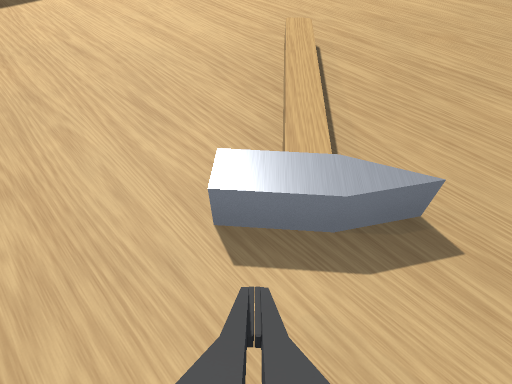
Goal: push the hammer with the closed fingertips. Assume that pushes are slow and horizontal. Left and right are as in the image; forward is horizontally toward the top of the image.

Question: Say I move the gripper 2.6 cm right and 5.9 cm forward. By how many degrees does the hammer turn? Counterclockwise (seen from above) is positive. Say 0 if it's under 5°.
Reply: 0

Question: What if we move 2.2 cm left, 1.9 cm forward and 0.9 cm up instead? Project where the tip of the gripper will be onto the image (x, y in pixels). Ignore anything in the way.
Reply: [198, 233]

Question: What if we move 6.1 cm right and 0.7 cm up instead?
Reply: [431, 283]
